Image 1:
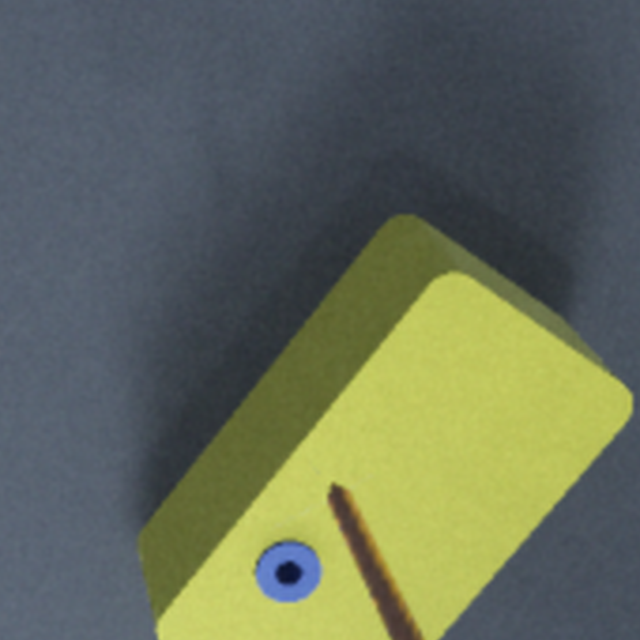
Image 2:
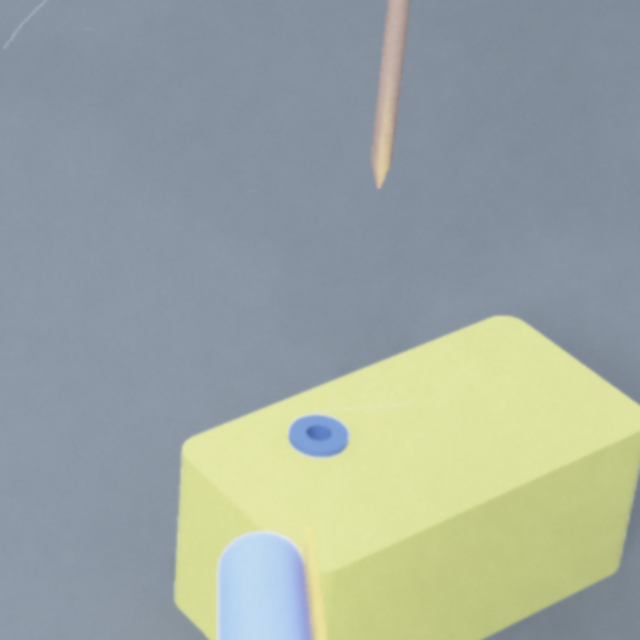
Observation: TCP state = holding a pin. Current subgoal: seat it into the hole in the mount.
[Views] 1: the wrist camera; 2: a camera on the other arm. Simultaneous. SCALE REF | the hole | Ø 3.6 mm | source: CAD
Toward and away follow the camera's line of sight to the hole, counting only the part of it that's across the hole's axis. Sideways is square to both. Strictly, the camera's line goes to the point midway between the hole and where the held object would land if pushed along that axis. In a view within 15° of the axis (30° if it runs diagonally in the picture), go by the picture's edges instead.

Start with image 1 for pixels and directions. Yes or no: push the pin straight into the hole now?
No. Shift the pin 9.2 mm to the left and 22.5 mm away from the viewer. Then push it straight in.
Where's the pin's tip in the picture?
x=332, y=484
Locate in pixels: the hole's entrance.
x=289, y=573
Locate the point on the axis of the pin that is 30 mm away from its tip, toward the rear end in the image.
x=388, y=599
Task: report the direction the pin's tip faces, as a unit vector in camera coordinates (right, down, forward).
[0.00, -0.35, 0.94]
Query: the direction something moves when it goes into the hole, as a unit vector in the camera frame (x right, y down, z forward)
[0.00, -0.35, 0.94]
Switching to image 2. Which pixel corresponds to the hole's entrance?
x=319, y=432
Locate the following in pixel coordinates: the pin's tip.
x=378, y=187
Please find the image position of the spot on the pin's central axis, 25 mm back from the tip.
x=395, y=32
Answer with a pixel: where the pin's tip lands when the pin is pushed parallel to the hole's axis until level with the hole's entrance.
x=361, y=339
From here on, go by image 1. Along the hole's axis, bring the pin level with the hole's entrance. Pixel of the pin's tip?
x=293, y=401
